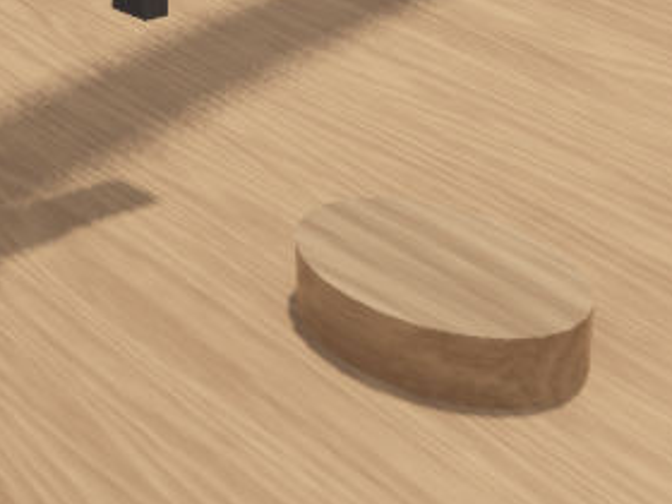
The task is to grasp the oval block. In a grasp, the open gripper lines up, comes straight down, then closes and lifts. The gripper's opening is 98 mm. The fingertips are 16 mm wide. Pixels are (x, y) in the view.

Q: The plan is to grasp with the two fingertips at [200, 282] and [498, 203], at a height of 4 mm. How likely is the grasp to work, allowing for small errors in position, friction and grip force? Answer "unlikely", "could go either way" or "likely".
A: unlikely
